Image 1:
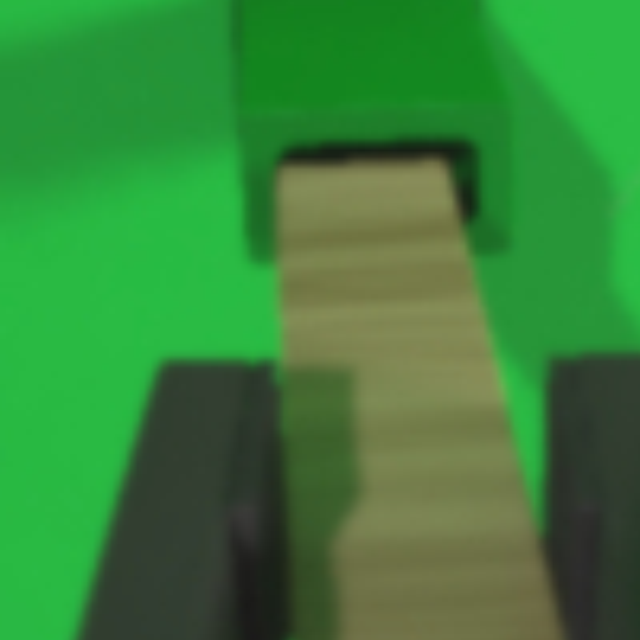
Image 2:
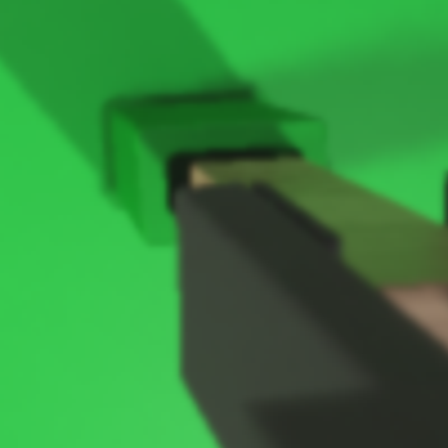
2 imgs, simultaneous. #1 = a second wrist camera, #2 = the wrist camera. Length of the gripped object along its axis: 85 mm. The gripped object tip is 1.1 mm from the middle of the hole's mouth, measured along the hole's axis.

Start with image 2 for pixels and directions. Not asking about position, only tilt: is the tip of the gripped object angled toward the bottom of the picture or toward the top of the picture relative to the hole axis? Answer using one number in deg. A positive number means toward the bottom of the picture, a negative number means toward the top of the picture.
0
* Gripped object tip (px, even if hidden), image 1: (361, 190)
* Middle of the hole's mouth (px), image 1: (379, 185)
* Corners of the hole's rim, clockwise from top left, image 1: (274, 144), (481, 135), (480, 226), (279, 235)
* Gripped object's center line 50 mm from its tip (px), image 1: (394, 434)
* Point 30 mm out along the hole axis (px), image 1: (399, 312)
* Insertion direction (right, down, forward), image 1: [-0.10, -0.59, 0.80]
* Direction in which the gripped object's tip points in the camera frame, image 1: [-0.10, -0.59, 0.80]
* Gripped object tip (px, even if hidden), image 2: (250, 182)
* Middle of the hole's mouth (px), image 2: (236, 182)
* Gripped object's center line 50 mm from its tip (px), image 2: (339, 241)
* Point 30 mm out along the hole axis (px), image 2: (279, 212)
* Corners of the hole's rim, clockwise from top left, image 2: (162, 151), (304, 143), (307, 213), (167, 221)
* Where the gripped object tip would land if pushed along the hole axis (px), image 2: (248, 181)
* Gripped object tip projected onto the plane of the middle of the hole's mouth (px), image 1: (361, 186)
